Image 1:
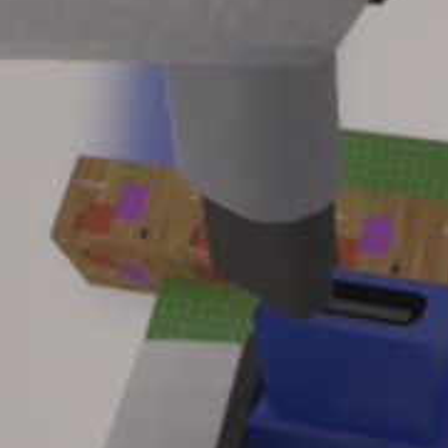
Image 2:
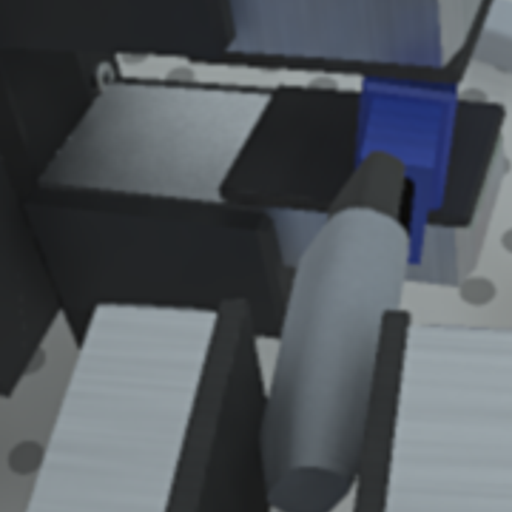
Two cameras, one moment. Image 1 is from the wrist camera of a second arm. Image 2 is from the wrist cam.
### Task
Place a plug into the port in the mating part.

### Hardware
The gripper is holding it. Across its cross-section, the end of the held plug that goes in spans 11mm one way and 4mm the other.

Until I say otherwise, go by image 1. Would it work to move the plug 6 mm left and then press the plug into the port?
No. That move goes the wrong way. Turn the plug 24° counterclockwise, as seen from its tail end. Move the plug 6 mm right. Then push it straight in.
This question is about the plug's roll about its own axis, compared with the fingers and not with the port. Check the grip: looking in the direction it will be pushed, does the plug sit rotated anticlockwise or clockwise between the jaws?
It sits rotated clockwise between the jaws.
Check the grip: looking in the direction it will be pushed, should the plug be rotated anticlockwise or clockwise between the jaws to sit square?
It should be rotated anticlockwise between the jaws.
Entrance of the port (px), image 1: (354, 299)
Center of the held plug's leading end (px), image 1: (271, 283)
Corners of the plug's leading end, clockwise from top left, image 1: (205, 268), (243, 244), (341, 299), (302, 326)
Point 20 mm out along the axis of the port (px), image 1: (338, 60)
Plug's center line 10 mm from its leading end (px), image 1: (257, 168)
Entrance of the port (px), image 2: (391, 214)
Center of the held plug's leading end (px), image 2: (366, 187)
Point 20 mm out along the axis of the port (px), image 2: (368, 362)
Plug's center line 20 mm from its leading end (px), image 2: (336, 342)
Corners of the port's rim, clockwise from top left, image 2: (374, 171), (417, 177), (407, 253), (368, 248)
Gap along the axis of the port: 2 mm
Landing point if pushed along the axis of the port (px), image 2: (369, 171)
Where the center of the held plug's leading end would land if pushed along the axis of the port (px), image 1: (274, 309)
